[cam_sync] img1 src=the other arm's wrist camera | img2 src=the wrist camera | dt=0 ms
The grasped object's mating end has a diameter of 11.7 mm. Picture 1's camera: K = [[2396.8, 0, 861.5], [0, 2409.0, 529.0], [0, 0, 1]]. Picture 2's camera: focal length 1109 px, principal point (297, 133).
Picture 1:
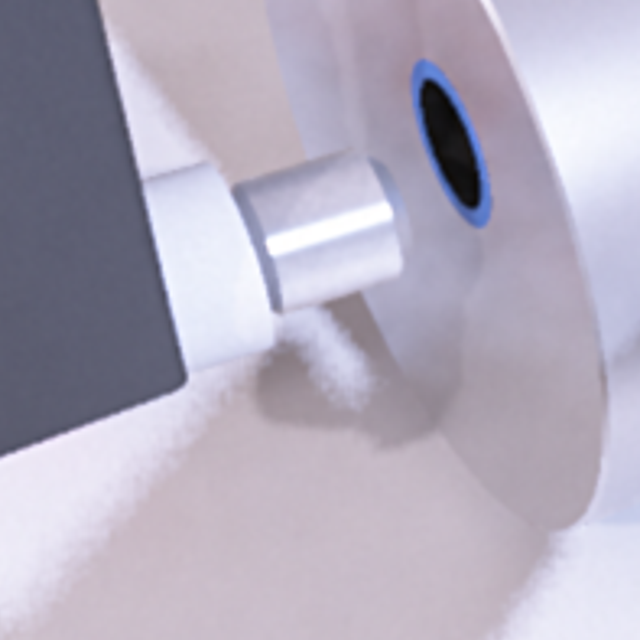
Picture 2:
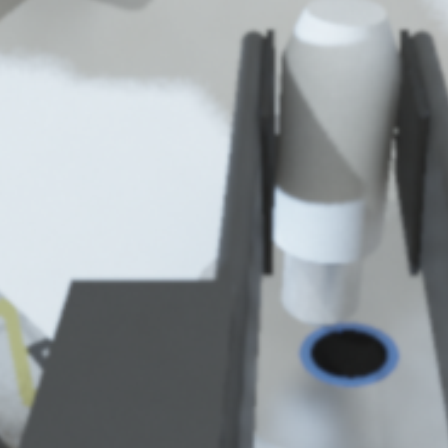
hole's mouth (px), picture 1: (451, 144)
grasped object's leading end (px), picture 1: (393, 207)
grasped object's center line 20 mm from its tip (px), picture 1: (167, 277)
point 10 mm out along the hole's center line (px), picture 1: (346, 181)
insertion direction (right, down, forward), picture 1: [0.84, -0.38, 0.39]
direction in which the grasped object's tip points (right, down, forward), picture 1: [0.87, -0.34, 0.36]
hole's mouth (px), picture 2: (349, 353)
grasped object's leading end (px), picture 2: (319, 309)
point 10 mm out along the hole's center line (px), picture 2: (350, 300)
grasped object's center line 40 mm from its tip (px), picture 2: (341, 68)
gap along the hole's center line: 7.8 mm
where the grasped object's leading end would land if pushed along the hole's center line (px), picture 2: (319, 350)
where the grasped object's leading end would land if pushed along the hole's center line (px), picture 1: (475, 178)
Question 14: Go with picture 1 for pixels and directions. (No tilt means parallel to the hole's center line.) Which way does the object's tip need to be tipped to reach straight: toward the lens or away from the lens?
Away from the lens, by 3°.
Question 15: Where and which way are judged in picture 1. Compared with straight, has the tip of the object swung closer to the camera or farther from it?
closer
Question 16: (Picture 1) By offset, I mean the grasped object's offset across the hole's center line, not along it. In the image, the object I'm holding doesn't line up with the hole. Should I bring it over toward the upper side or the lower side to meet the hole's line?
upper
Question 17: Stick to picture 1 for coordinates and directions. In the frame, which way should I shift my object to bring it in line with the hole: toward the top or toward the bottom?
top
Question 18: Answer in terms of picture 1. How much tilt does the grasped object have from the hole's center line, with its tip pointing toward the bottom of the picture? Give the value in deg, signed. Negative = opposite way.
+2
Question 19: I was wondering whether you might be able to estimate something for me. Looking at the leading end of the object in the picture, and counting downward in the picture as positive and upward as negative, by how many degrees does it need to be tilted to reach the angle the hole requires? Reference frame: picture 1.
-2°
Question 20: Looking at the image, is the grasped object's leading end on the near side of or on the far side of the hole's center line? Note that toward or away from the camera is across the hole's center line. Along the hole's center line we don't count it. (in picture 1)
near side
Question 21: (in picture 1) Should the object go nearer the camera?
No
